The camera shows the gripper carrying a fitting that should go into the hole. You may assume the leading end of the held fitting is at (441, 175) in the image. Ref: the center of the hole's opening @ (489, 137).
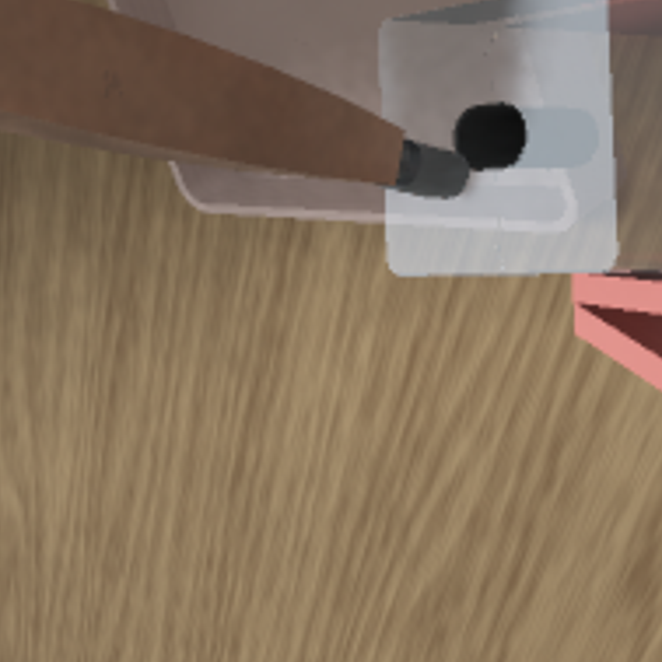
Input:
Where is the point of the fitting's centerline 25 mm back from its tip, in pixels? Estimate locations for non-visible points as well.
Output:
(17, 65)
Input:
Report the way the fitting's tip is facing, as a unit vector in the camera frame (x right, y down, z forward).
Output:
[0.87, 0.19, 0.46]
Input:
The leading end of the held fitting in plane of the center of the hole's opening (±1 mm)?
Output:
yes
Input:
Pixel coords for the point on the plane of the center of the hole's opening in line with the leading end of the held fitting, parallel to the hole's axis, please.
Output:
(447, 175)
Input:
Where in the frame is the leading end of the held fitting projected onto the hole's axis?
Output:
(483, 136)
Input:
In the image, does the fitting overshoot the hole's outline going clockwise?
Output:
Yes.
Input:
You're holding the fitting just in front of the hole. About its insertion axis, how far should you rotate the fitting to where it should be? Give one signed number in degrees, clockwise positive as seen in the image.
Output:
-6°
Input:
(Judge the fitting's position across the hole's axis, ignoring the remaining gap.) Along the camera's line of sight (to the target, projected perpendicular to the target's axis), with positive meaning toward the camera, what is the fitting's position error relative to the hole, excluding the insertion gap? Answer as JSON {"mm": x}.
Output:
{"mm": -2.8}
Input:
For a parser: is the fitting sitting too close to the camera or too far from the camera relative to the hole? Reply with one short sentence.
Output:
It is too far from the camera.
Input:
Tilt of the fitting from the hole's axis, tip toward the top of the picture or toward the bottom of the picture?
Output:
down
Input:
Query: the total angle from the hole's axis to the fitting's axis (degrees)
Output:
11°
